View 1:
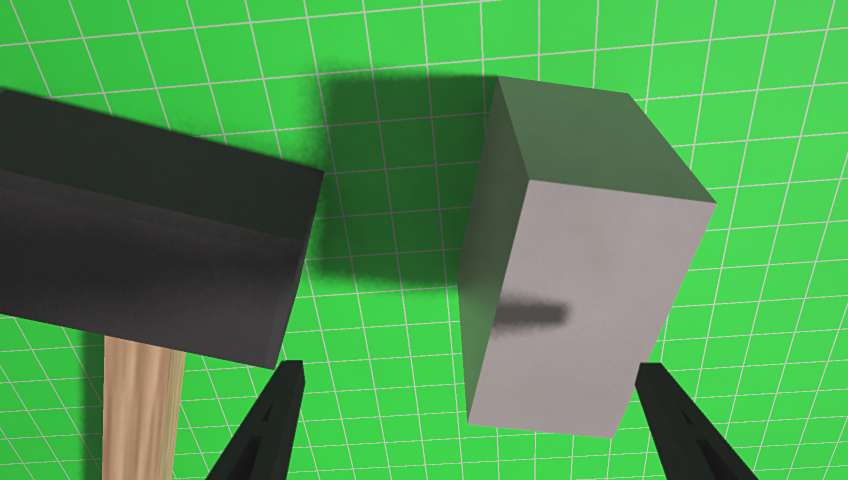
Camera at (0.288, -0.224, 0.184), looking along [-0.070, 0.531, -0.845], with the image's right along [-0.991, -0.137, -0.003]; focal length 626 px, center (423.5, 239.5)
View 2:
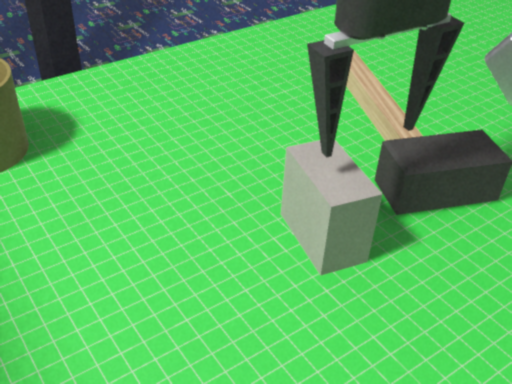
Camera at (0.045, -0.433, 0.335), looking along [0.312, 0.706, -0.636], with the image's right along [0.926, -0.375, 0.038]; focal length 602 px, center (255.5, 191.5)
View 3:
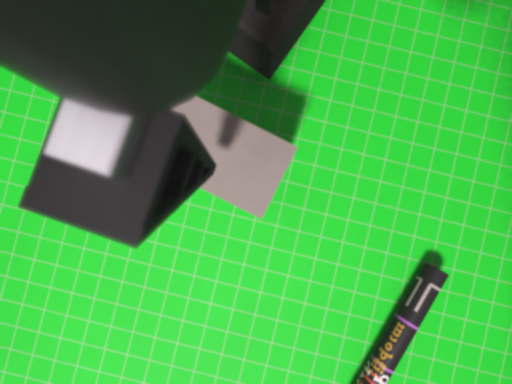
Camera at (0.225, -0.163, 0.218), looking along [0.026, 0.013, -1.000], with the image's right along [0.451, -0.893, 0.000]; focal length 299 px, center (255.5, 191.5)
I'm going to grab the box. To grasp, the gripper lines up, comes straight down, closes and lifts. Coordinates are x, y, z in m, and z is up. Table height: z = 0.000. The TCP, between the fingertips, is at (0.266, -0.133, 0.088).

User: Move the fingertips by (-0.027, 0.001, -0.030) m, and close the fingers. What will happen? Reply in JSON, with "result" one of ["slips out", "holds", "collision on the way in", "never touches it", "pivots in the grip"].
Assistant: {"result": "holds"}

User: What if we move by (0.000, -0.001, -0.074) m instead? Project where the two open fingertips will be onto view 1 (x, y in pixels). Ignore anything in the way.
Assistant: (343, 197) and (570, 198)

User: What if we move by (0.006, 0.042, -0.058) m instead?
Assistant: (310, 336) and (527, 338)

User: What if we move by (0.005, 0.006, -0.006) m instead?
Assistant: (284, 370) and (599, 372)
